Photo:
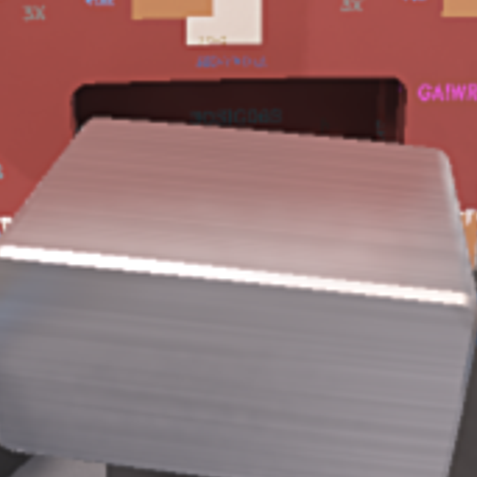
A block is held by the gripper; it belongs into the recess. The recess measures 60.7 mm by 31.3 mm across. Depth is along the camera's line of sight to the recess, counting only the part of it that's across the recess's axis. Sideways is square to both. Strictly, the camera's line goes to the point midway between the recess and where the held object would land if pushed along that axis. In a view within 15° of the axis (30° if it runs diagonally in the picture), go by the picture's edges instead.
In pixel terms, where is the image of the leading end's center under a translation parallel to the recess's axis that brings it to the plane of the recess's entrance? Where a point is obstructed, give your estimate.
[244, 173]

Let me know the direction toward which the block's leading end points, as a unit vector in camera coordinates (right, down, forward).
[0.22, -0.46, 0.86]

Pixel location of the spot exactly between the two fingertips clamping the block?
[229, 280]

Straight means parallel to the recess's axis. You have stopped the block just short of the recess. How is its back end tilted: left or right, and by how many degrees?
Left, 12.3°

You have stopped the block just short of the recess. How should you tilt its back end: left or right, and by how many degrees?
Right, 12.3°

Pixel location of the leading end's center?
[259, 216]

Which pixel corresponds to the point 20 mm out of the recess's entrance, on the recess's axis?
[256, 203]

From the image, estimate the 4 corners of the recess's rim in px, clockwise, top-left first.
[69, 84], [408, 76], [397, 235], [78, 245]

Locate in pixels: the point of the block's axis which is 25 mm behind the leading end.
[243, 284]

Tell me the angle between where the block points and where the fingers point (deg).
13.0 deg

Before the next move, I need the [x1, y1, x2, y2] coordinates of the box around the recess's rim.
[69, 76, 408, 245]

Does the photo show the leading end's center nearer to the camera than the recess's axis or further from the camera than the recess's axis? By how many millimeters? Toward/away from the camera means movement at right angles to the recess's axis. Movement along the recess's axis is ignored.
Further, 3 mm

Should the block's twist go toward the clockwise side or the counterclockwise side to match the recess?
counterclockwise

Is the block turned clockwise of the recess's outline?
Yes.
